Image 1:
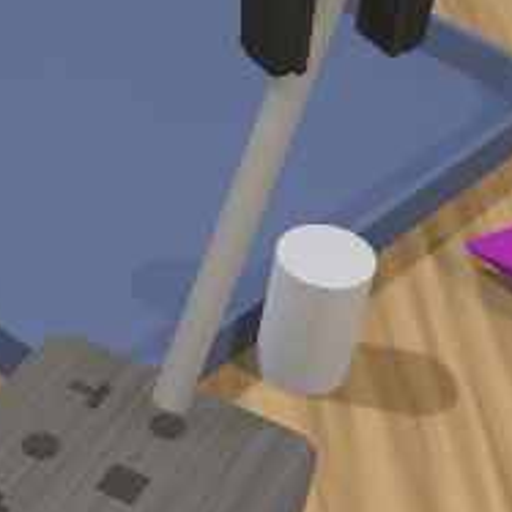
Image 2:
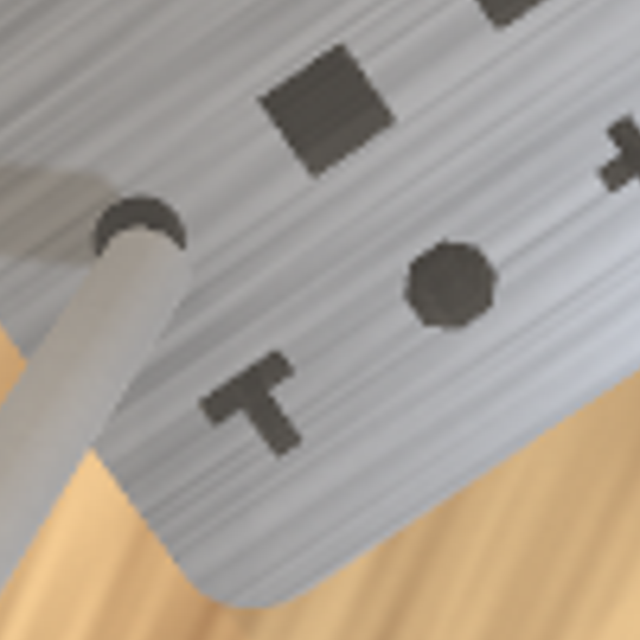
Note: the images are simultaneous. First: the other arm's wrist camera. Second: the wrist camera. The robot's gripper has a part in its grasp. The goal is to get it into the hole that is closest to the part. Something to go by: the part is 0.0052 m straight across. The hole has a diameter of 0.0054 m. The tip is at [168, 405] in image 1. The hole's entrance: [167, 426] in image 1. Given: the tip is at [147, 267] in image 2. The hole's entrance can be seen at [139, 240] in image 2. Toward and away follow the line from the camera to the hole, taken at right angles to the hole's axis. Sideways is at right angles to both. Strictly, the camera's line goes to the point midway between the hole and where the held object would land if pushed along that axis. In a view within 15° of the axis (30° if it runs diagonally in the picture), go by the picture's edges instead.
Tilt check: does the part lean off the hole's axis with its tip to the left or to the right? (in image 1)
Left
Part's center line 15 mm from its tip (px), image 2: [54, 412]
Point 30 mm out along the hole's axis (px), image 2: [213, 402]
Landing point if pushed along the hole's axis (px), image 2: [139, 250]
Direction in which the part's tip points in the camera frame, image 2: [0.42, -0.48, 0.77]
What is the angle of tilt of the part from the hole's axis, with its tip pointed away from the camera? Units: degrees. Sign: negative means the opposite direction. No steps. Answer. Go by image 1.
-29
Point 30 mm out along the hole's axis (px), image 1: [194, 259]
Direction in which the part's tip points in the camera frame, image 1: [-0.33, 0.90, 0.29]
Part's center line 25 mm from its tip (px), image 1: [232, 236]
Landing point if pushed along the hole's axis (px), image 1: [165, 423]
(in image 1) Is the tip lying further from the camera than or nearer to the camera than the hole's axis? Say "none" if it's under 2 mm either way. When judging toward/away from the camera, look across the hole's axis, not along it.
none
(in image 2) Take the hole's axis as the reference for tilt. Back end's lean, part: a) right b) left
b
